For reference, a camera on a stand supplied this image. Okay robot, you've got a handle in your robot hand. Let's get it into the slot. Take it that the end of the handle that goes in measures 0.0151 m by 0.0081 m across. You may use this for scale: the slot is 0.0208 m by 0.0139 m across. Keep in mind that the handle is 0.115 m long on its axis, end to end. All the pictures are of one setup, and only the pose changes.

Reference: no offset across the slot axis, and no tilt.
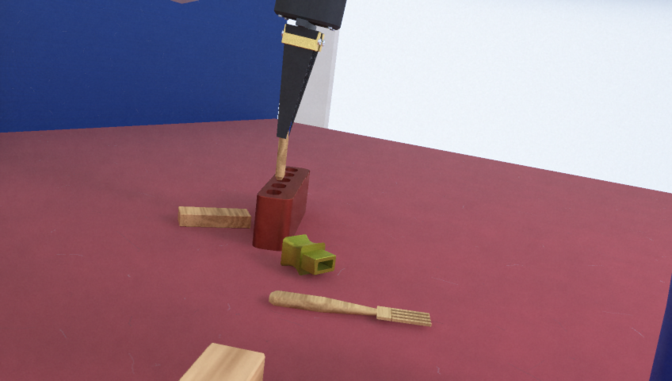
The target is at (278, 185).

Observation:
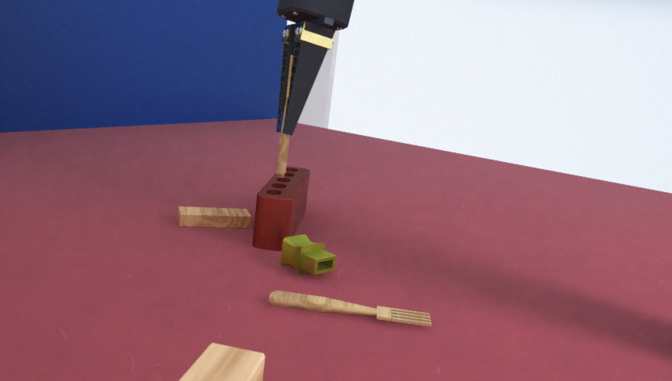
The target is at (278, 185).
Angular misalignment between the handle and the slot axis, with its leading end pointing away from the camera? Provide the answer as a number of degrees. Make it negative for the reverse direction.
0
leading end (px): (280, 176)
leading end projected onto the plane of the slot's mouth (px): (279, 185)

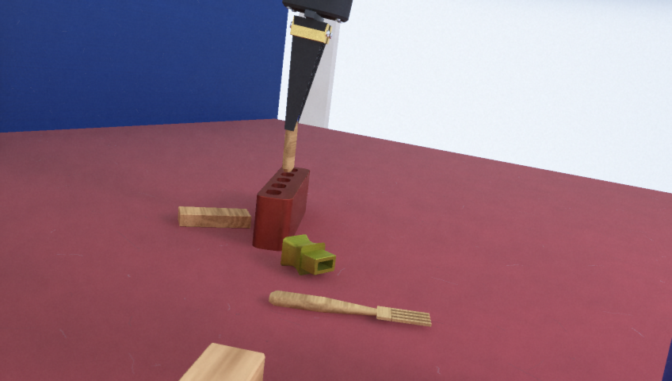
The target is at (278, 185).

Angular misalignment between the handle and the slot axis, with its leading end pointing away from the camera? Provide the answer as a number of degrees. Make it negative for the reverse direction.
5
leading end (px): (287, 171)
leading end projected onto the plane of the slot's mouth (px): (286, 185)

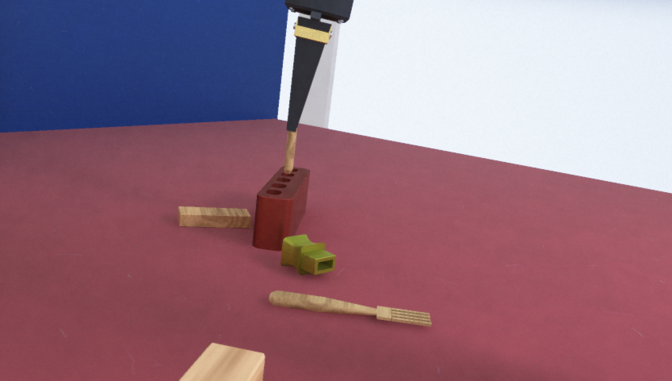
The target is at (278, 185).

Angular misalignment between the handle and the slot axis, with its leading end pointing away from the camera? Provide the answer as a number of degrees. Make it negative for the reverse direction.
0
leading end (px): (288, 172)
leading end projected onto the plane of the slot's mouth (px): (286, 186)

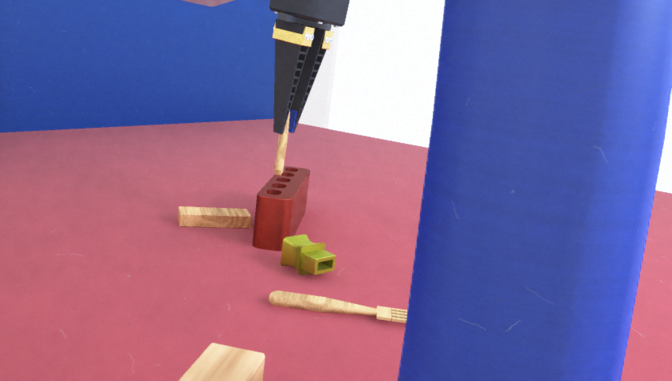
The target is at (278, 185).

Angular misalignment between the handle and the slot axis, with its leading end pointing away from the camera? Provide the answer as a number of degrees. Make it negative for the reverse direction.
-19
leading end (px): (277, 175)
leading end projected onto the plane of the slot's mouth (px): (276, 187)

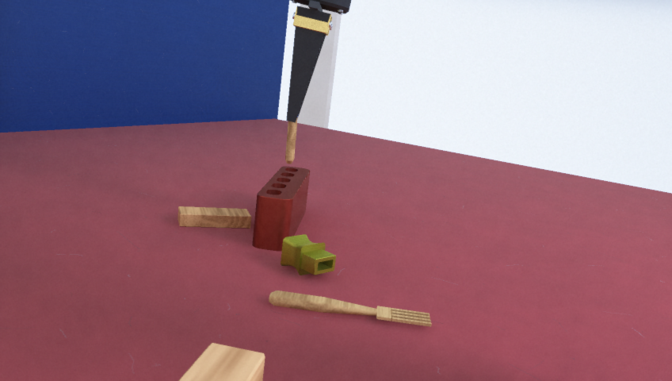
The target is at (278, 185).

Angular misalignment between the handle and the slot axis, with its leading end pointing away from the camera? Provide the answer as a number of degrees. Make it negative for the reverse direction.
6
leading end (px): (289, 162)
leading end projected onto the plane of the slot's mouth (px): (286, 185)

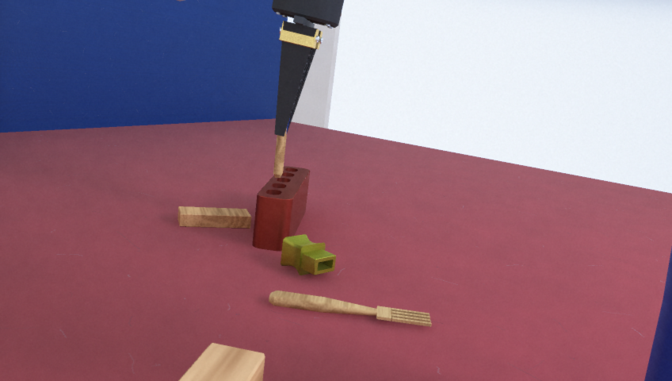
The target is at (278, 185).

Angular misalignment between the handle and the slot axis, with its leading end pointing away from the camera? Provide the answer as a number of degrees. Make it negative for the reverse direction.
0
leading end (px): (277, 177)
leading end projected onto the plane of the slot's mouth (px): (276, 185)

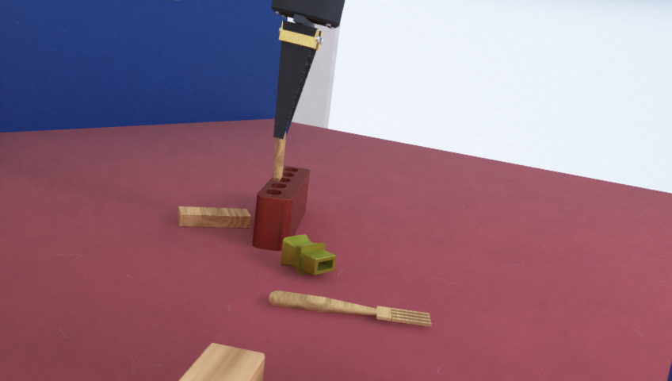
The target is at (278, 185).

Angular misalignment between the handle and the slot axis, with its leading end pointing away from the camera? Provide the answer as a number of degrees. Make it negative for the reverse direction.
3
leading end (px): (277, 180)
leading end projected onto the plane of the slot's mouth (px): (276, 188)
